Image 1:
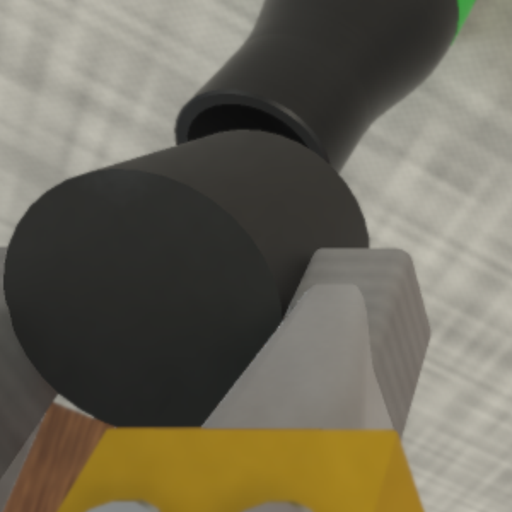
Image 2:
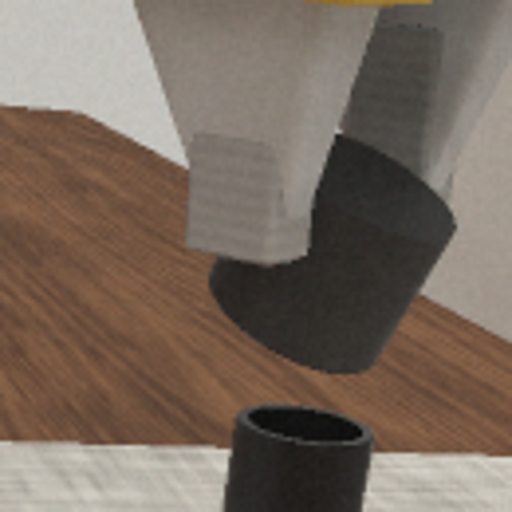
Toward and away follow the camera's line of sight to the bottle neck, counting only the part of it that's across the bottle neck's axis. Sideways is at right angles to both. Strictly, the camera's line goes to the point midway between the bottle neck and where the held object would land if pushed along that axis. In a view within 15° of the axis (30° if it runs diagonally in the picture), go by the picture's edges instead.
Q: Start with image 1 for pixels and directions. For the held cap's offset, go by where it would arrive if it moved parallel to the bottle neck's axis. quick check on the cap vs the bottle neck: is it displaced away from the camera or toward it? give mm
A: toward the camera, 6.2 mm
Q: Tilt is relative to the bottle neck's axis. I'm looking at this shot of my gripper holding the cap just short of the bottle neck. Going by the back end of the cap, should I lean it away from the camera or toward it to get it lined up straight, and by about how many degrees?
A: Away from the camera, 18°
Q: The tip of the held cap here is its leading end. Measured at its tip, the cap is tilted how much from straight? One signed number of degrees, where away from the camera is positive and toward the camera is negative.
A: +18°
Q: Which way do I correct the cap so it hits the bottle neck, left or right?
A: left
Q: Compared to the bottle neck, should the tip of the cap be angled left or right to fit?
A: Left.
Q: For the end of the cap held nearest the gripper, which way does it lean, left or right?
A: left
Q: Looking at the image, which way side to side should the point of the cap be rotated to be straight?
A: Left
